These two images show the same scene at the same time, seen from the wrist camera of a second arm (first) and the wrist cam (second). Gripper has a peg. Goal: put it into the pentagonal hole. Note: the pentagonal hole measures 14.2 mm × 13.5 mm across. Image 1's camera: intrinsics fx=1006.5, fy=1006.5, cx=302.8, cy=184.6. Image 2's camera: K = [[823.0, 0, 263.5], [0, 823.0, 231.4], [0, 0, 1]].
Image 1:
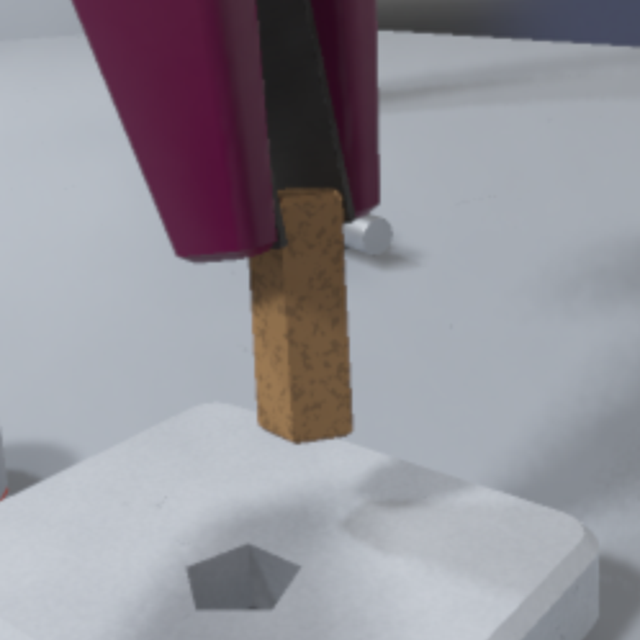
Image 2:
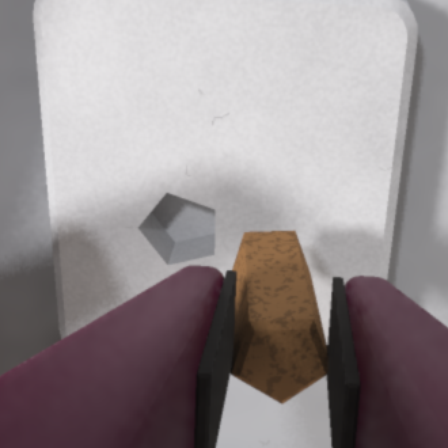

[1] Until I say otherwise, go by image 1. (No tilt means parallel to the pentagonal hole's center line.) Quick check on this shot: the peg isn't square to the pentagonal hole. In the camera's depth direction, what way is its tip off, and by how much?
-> Toward the camera, 7°
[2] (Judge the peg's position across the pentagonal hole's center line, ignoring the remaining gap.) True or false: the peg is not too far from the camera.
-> False
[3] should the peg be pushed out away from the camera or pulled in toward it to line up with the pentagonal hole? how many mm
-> pulled in toward the camera, 13.0 mm
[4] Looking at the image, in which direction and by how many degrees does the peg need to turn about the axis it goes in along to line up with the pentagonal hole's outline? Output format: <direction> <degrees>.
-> clockwise 21
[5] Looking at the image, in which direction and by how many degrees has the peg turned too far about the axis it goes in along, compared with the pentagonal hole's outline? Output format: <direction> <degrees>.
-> counterclockwise 21
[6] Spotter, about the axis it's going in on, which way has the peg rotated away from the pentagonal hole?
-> Counterclockwise
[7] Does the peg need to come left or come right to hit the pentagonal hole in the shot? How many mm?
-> Left, 9.7 mm
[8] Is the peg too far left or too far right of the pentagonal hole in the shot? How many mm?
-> Right, 9.7 mm
